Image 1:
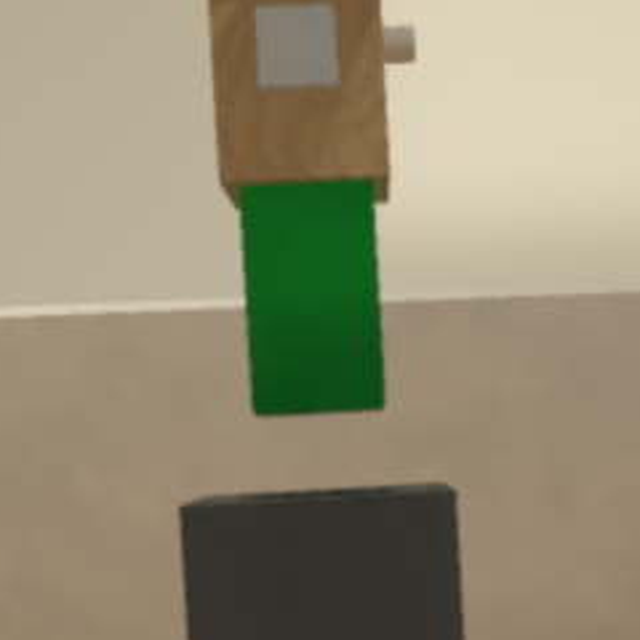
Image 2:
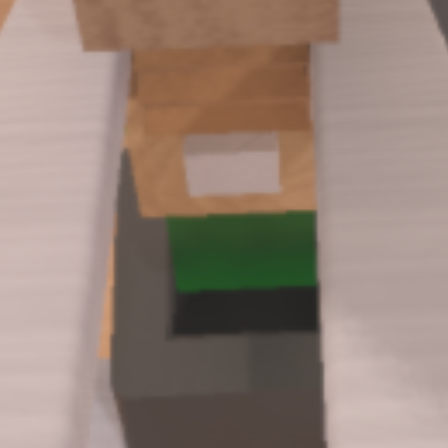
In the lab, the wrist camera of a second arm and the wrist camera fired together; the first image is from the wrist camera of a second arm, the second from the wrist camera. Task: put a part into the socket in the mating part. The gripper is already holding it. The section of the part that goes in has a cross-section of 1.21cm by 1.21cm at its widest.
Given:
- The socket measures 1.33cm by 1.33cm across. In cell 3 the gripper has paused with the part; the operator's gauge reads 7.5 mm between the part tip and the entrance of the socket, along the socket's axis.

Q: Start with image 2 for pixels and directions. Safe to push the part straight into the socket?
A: Yes. It's lined up and straight, so push it straight in.

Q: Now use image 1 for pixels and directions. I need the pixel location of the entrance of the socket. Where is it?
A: (322, 493)

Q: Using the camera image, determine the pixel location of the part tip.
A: (321, 413)

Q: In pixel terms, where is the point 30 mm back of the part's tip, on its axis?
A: (303, 92)

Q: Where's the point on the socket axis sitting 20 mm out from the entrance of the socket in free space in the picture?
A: (309, 281)

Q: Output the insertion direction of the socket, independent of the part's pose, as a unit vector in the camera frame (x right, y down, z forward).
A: [0.06, 1.00, 0.05]

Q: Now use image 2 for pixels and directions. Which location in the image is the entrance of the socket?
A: (245, 260)

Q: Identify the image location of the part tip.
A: (246, 225)

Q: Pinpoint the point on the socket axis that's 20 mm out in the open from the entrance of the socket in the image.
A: (236, 164)

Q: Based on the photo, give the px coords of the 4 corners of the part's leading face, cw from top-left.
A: (182, 167), (309, 162), (313, 284), (181, 290)

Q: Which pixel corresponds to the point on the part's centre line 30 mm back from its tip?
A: (232, 62)

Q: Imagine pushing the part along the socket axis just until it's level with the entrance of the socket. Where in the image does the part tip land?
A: (249, 259)

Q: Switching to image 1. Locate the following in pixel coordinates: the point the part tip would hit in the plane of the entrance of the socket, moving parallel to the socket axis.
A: (326, 493)
